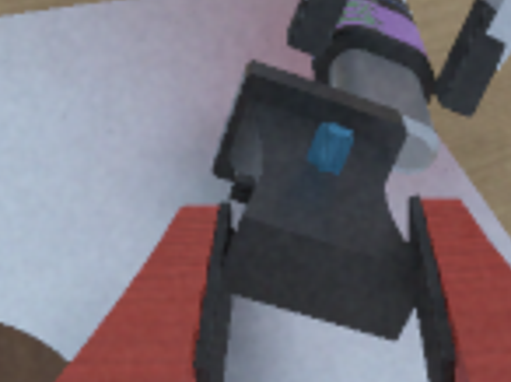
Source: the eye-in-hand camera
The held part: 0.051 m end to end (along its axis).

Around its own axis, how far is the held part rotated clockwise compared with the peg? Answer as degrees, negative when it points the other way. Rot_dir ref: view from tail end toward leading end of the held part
-2
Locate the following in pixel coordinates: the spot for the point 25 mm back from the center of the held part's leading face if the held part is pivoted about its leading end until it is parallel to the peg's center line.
(308, 201)
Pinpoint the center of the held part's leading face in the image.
(307, 133)
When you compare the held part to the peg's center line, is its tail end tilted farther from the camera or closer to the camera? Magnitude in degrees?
3° closer
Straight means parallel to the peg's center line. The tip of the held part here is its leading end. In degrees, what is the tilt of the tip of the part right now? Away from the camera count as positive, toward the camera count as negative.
+3°
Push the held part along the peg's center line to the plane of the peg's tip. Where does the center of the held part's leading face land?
(307, 126)
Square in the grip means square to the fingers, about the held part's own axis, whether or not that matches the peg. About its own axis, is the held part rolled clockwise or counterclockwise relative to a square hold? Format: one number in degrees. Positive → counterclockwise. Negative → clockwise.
-23
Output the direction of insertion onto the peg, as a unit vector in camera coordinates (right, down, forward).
[0.00, -0.51, 0.86]
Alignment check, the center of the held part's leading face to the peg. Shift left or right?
right
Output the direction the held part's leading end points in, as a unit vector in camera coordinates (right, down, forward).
[-0.03, -0.47, 0.88]
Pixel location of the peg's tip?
(388, 144)
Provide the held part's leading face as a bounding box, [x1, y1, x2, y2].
[212, 57, 404, 205]
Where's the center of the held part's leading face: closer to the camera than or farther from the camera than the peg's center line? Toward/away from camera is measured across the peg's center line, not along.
closer
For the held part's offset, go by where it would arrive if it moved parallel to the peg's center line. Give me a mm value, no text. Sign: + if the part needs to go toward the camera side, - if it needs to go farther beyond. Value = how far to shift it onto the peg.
-5
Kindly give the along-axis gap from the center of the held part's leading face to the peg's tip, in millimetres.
3
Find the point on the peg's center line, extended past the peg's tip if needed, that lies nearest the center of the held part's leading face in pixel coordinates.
(389, 151)
